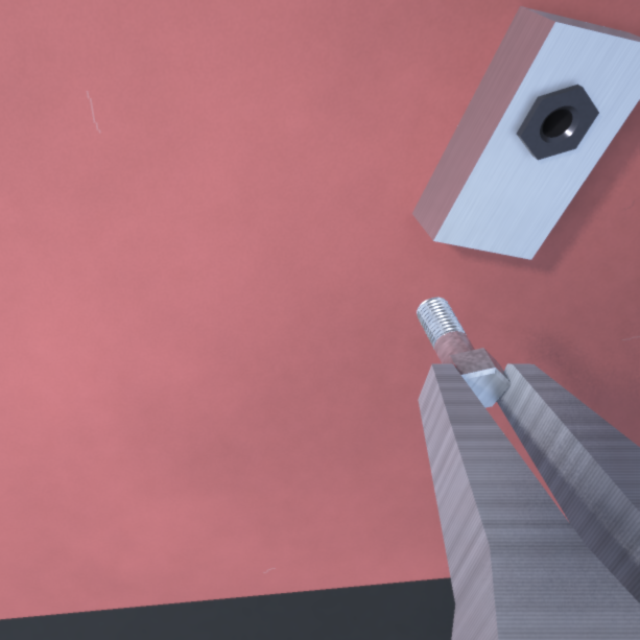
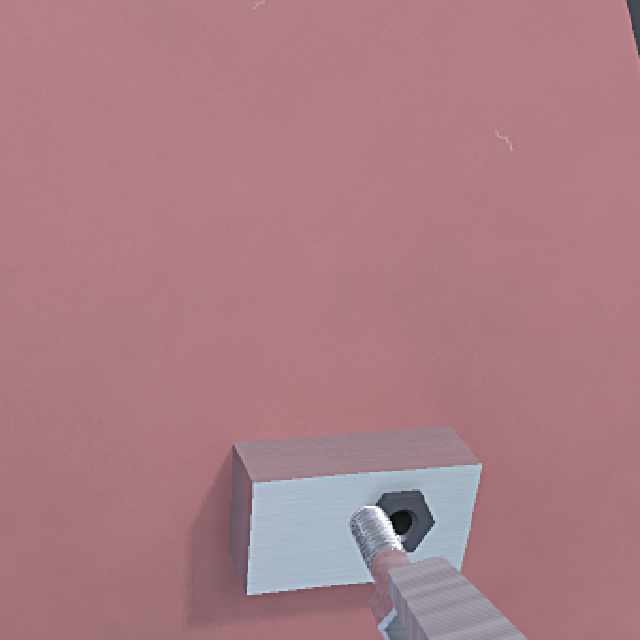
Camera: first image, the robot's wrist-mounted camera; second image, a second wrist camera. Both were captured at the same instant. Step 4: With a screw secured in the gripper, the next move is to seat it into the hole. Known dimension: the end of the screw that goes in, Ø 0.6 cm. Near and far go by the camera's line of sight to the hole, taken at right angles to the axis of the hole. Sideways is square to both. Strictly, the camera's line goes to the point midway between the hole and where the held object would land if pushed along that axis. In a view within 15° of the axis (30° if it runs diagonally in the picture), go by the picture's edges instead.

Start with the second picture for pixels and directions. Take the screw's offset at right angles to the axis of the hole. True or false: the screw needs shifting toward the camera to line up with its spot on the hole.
False
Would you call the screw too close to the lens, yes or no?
Yes
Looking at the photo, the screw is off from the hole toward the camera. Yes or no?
Yes
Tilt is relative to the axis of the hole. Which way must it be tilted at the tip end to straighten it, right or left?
left
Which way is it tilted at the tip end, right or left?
right
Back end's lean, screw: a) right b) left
b
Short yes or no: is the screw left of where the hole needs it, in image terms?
Yes
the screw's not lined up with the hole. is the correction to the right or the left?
to the right
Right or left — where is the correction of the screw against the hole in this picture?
Right
